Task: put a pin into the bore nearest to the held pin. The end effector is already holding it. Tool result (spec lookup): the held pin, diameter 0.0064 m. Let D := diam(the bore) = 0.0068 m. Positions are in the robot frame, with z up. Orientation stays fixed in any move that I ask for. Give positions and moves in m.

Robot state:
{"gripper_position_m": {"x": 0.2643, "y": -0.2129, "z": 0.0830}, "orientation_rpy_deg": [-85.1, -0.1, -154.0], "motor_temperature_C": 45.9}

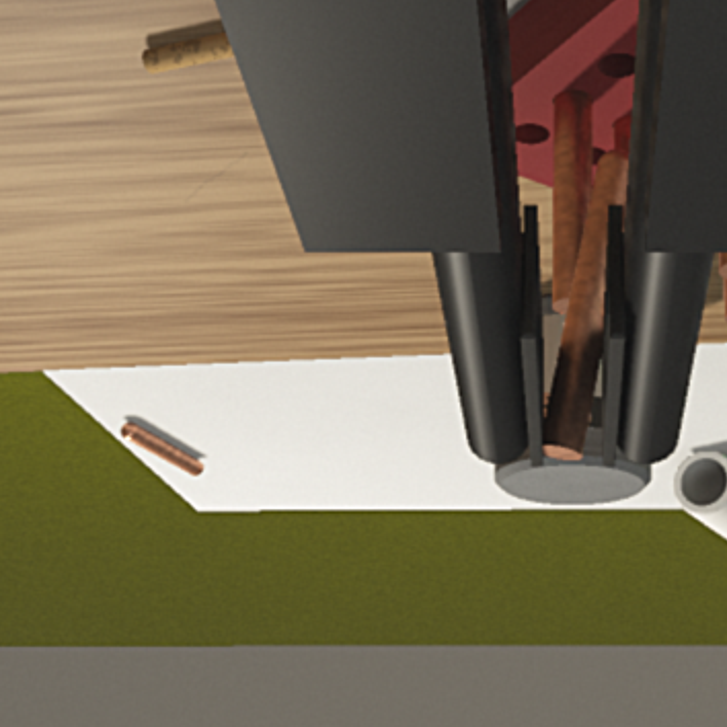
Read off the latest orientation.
[-85.1, -0.1, -154.0]

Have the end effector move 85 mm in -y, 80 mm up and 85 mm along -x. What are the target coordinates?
{"x": 0.1793, "y": -0.2979, "z": 0.1630}
